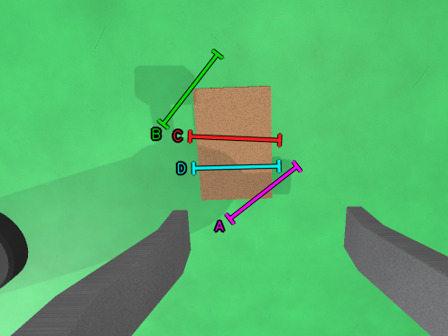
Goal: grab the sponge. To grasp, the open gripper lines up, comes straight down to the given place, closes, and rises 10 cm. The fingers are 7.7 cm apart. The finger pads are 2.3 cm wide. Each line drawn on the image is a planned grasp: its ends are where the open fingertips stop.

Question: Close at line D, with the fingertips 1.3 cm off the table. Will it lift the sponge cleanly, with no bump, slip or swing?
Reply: Yes
